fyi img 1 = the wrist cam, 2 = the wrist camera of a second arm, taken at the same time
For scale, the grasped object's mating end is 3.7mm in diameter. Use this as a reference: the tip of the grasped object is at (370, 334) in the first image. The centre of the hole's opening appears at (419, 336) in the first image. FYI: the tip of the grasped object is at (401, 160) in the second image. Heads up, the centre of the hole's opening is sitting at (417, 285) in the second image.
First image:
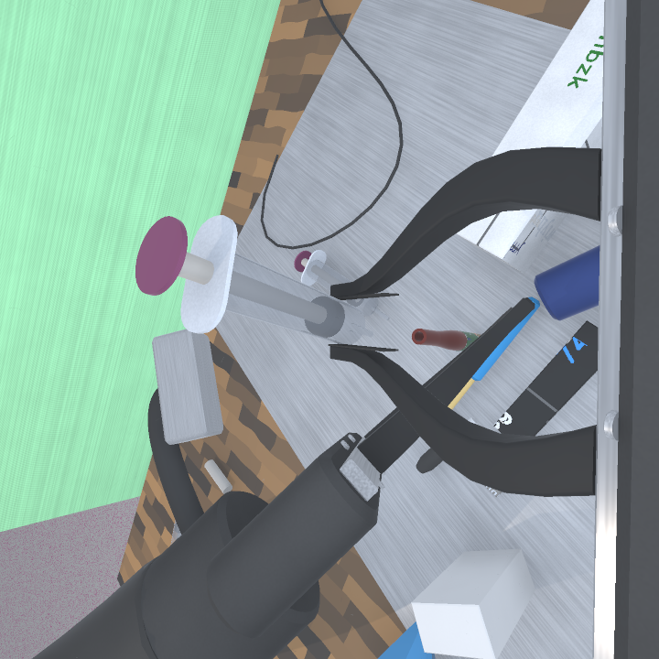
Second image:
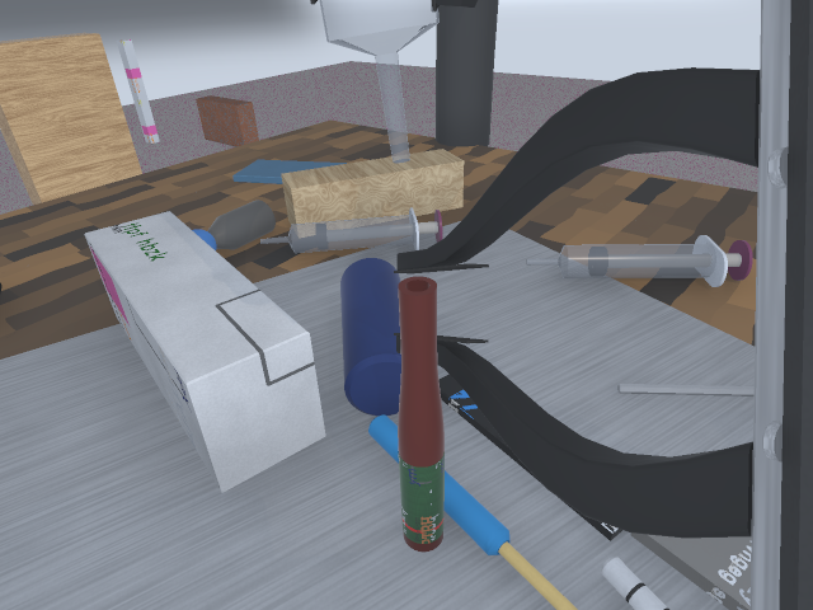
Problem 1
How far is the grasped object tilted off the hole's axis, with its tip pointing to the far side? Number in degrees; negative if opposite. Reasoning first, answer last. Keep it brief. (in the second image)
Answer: If it were straight, the grasped object would be seen about 73° from end-on
It's seen about 79° from end-on
Its tail end leans 79 - 73 = 6° to the far side, so its tip points to the near side
Answer: -6
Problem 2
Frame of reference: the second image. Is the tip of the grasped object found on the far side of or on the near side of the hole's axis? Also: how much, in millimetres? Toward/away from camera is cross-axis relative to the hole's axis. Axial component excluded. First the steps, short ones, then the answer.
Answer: The second image: tip at (401, 160), hole at (417, 285)
The first image: tip at (370, 334), hole at (419, 336)
Let g be the gap along the axis, d the offset away from the second image's camera, and s the offset to the right in the second image
s ≈ -2.3 mm
In the second image it looks 21.2 mm out along the axis: 0.87 g + 0.5 d + 0.01 s = 21.2
In the first image it looks 22.2 mm out along the axis: 0.46 g - 0.82 d - 0.34 s = 22.2
Solving: g = 29.8 mm, d = -9.4 mm
Answer: 9.4 mm to the near side
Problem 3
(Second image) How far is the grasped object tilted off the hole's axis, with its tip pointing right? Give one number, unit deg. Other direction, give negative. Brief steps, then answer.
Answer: Tip at (401, 160)
20 mm back along its center line: (382, 28)
If it were straight, that would be at (396, 27)
The difference has a component of 14.5 px left
At about 6.62 px/mm, that's 14.5 / 6.62 = 2.2 mm
Its tail end leans asin(2.2 / 20) = 6° that way, so its tip points right
Answer: +6
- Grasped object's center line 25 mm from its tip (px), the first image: (340, 323)
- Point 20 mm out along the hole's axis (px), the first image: (399, 334)
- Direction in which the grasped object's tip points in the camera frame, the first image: [0.58, 0.20, 0.79]
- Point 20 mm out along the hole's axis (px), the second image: (415, 196)
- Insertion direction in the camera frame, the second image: [0.04, 0.84, 0.54]
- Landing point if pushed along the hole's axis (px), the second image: (407, 309)
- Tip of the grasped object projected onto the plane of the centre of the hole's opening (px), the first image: (402, 337)
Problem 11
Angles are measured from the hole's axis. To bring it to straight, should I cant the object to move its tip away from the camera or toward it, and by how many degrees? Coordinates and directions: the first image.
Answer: Tip toward the camera, 3°
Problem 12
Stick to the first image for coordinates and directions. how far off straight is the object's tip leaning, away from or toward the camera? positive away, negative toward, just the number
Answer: +3°
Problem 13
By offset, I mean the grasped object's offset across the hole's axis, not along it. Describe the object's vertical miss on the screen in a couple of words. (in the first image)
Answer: Too far down
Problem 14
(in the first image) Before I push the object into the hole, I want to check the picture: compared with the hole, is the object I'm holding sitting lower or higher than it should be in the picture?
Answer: lower
